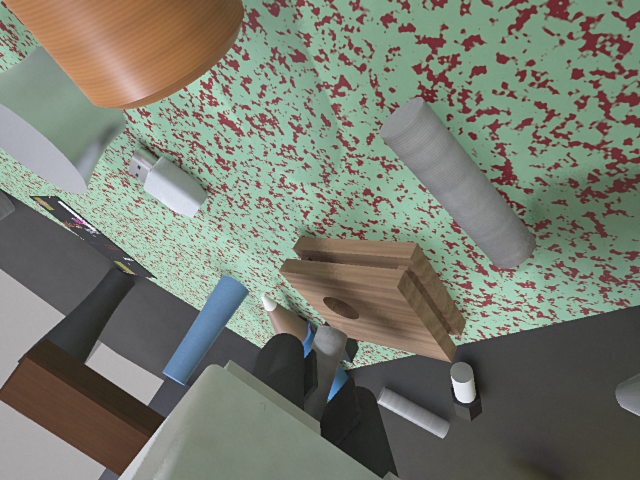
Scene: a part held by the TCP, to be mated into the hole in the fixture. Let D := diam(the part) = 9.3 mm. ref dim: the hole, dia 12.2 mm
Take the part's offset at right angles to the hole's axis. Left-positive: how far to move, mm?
1.2 mm

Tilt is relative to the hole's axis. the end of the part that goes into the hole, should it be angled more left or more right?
right
